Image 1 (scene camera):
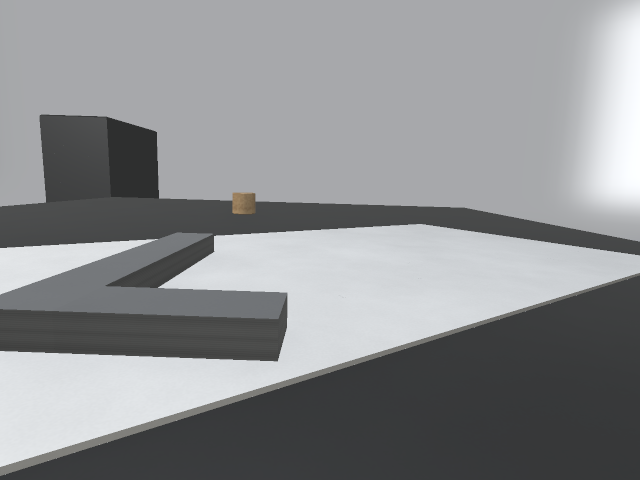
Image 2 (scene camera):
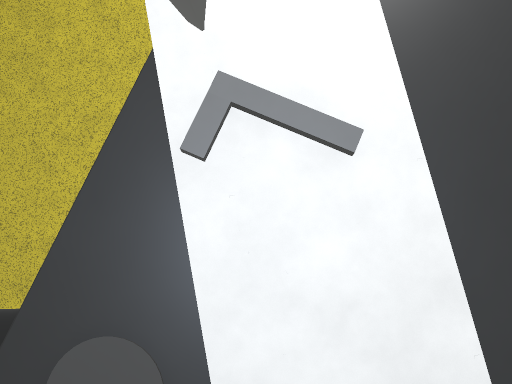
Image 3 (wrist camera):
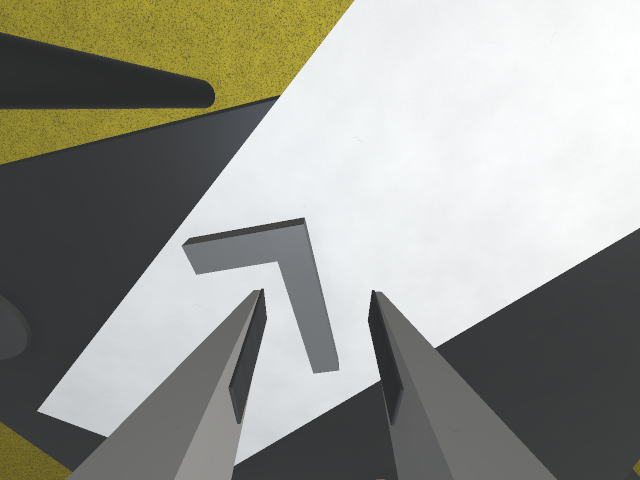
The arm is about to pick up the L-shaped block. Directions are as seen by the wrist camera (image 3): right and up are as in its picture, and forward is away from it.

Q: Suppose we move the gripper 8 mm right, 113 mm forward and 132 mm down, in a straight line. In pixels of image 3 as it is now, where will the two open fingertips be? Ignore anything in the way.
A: (305, 433) and (352, 434)

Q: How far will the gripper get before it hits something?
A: All the way

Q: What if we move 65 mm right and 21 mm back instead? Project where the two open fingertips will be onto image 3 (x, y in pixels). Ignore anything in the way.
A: (489, 323) and (625, 325)

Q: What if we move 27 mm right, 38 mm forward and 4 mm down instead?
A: (335, 292) and (408, 293)

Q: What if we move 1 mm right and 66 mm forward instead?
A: (290, 276) and (350, 277)

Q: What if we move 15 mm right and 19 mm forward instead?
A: (310, 292) and (396, 294)

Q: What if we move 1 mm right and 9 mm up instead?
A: (269, 278) and (373, 279)

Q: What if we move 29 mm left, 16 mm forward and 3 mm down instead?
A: (204, 301) and (292, 302)
